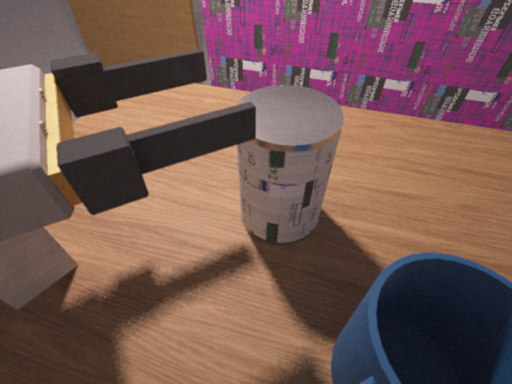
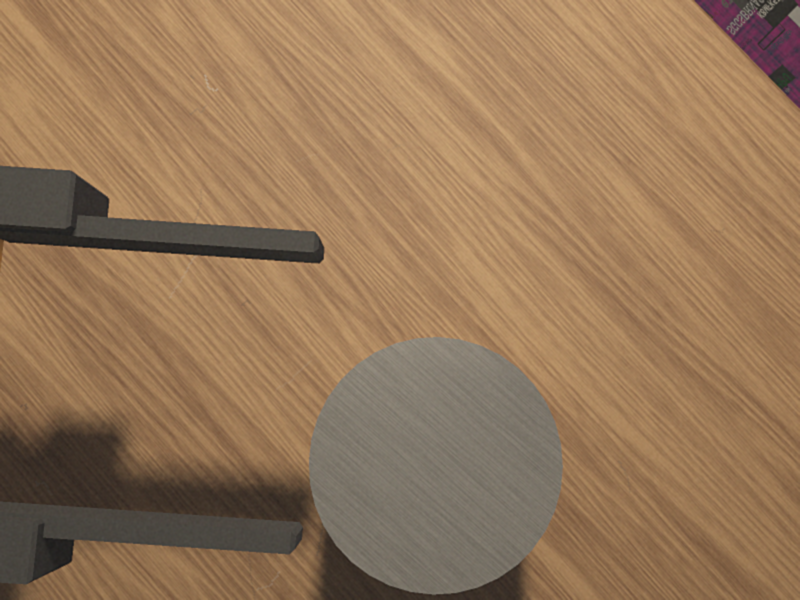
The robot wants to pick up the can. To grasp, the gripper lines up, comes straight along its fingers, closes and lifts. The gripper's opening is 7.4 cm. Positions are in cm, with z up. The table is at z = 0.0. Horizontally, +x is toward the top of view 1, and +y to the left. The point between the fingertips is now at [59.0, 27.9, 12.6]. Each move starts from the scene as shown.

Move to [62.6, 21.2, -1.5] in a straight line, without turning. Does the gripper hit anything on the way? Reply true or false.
true

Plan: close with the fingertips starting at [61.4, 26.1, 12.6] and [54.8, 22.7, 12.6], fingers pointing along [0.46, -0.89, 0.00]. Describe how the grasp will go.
The fingers miss it, and close on air.
